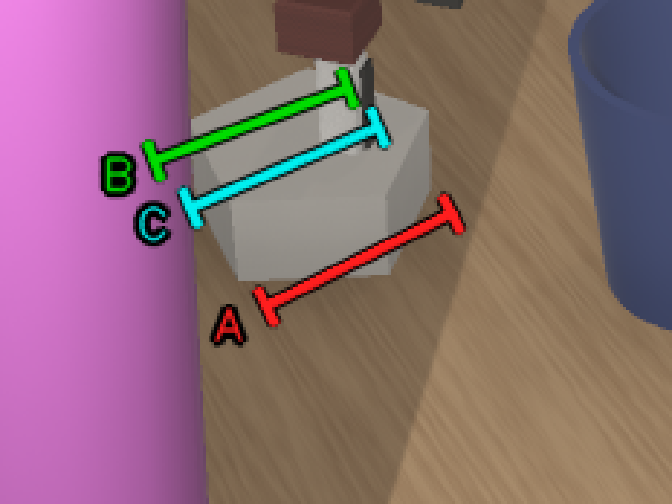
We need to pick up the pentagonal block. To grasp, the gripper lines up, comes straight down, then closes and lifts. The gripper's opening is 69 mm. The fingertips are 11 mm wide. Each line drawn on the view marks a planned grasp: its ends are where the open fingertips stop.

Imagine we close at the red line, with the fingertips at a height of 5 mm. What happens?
A finger catches its edge, and pushes it aside.
